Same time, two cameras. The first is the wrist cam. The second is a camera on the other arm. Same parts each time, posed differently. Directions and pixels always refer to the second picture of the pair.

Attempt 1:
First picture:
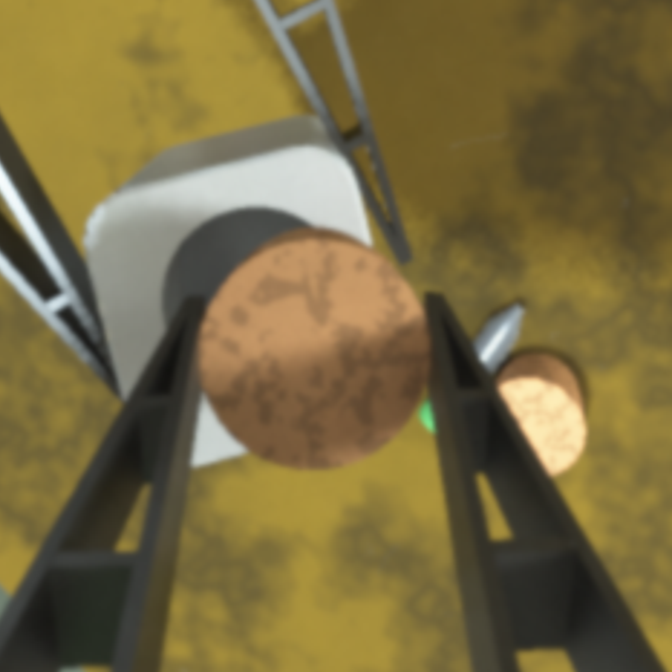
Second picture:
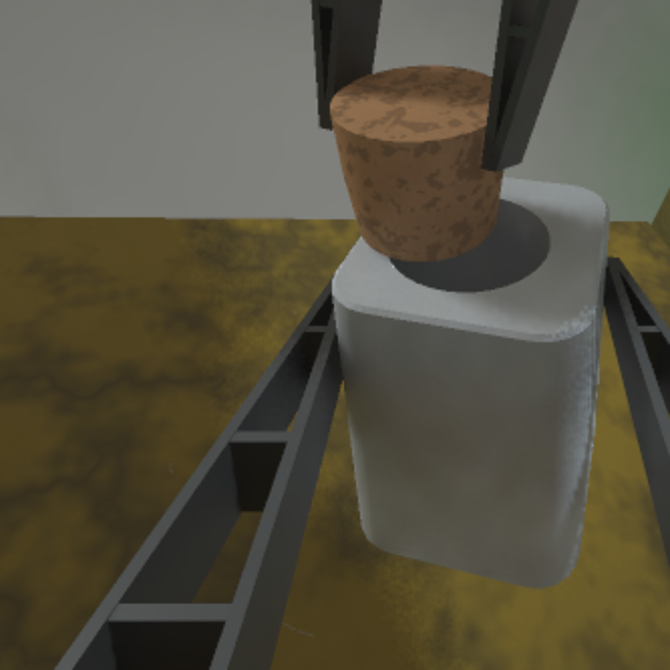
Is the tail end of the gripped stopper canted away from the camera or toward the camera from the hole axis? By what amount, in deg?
toward, 2 deg
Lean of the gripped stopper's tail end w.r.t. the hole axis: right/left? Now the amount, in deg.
0 deg
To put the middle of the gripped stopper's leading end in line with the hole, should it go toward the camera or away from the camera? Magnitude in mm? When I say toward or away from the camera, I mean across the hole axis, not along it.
toward, 6 mm
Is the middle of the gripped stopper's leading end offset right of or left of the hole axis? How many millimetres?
left, 7 mm

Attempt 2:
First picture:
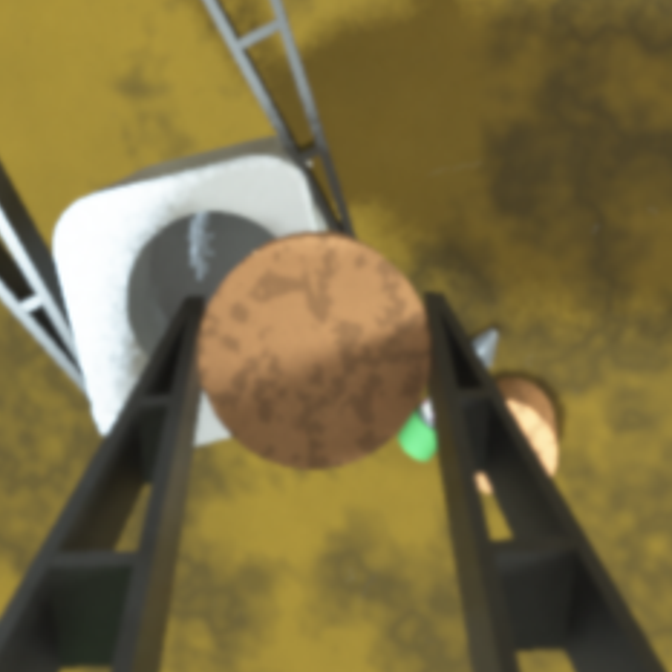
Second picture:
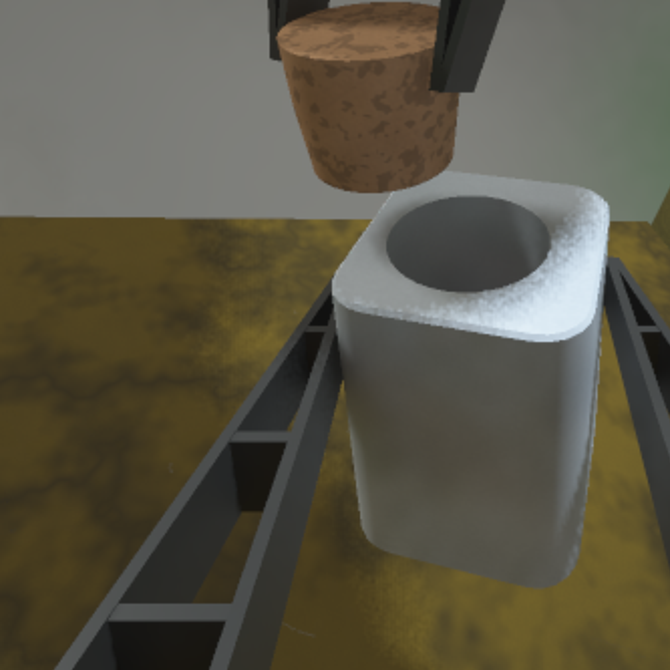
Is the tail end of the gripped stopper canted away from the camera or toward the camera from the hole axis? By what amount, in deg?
toward, 1 deg
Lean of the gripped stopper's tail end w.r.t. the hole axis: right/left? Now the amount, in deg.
left, 1 deg
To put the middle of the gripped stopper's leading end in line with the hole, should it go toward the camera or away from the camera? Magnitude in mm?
toward, 9 mm
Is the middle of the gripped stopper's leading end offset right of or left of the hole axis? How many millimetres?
left, 13 mm

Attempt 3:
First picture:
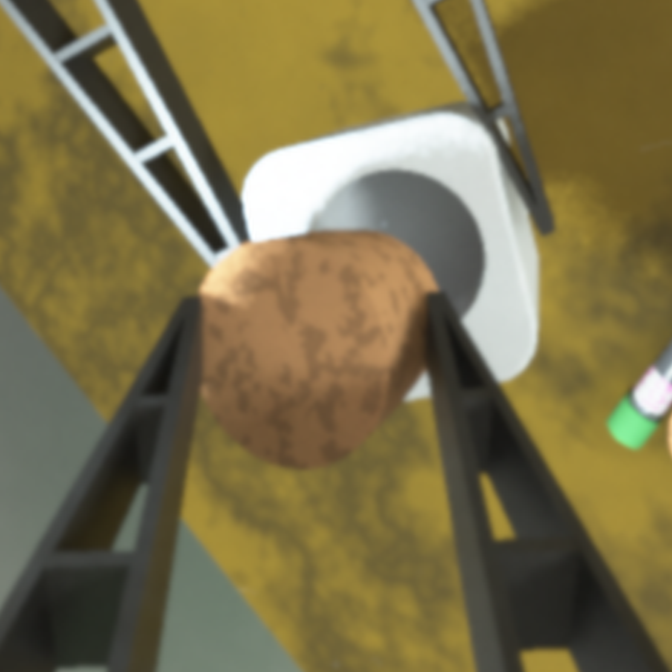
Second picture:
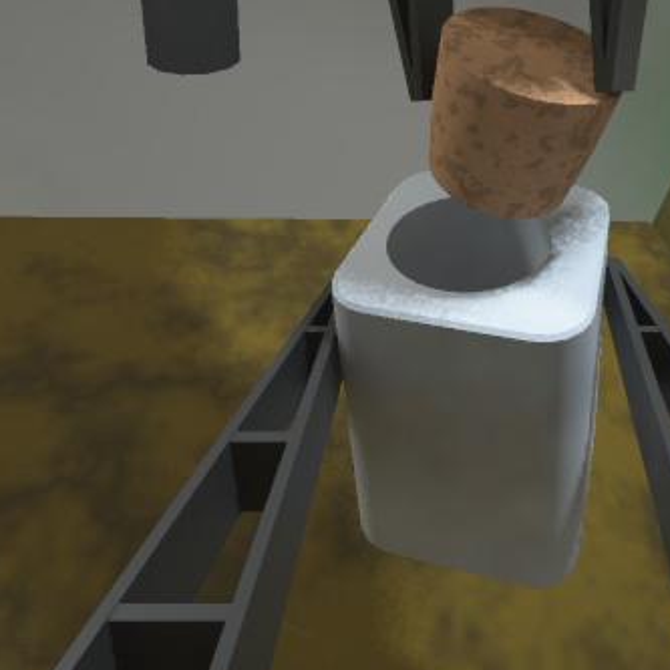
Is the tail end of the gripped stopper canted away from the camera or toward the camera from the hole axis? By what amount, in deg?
toward, 8 deg
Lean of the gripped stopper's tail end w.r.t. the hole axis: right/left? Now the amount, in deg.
right, 14 deg
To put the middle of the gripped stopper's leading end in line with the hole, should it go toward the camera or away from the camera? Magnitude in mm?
toward, 4 mm
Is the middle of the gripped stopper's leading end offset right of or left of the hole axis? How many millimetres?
right, 5 mm

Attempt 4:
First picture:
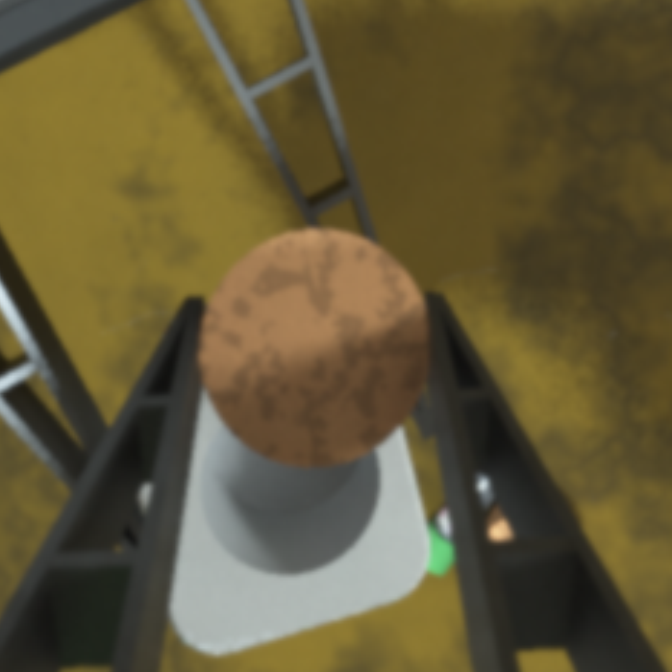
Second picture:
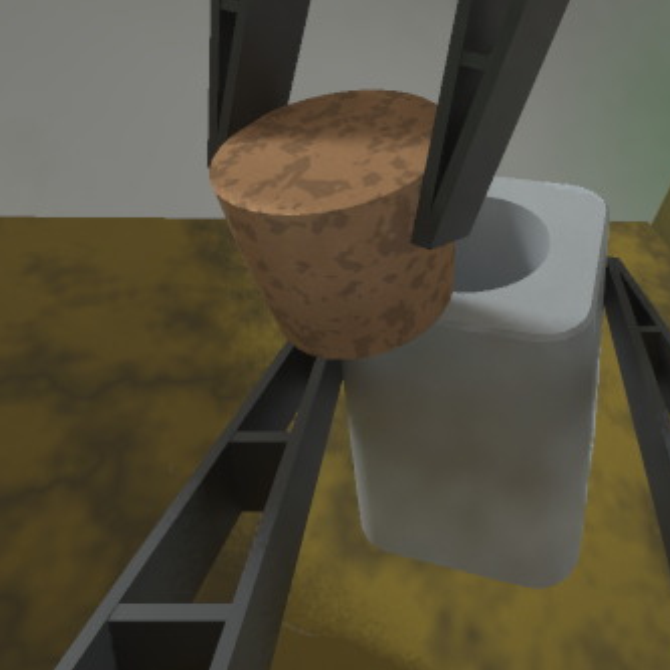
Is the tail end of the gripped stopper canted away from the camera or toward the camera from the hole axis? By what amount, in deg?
toward, 3 deg
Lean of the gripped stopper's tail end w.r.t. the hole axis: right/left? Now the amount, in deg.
left, 5 deg
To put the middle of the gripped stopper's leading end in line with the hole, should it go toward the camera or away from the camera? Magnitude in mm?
away, 20 mm
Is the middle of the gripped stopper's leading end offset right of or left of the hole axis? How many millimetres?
left, 16 mm

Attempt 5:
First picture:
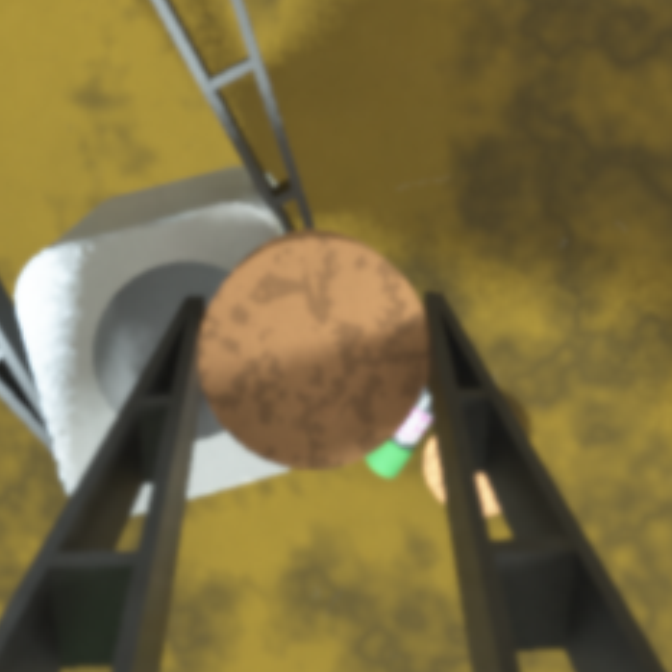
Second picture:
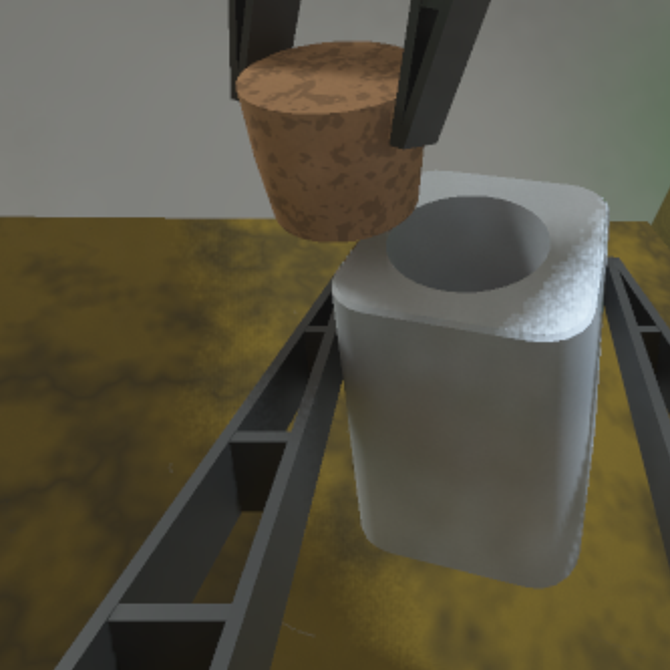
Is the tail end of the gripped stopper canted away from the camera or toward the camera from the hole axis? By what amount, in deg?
toward, 1 deg
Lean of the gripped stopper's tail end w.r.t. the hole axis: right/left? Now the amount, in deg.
0 deg
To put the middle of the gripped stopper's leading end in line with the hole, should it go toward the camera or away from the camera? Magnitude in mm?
toward, 5 mm
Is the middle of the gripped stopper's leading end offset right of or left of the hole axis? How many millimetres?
left, 20 mm
